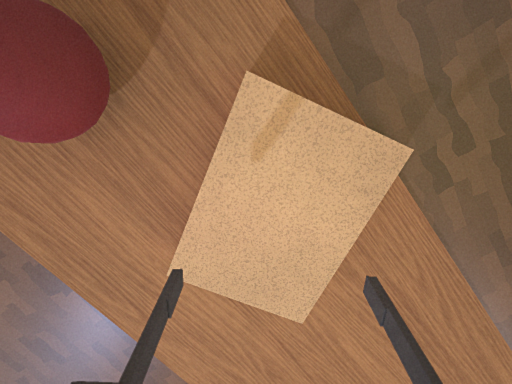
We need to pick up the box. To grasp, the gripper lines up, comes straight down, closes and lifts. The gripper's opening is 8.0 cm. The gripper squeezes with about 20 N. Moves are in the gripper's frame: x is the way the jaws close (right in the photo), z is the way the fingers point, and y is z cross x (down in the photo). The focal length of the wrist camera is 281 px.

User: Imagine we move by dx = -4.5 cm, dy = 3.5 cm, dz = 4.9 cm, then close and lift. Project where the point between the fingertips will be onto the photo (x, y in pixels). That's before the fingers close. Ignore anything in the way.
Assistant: [197, 274]

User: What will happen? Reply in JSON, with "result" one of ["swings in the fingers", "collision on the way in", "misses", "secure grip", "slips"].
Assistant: {"result": "collision on the way in"}

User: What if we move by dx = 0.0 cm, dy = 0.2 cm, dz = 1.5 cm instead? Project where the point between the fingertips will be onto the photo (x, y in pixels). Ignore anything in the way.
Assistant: [272, 264]

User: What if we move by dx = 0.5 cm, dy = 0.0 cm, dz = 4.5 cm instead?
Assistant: [279, 232]
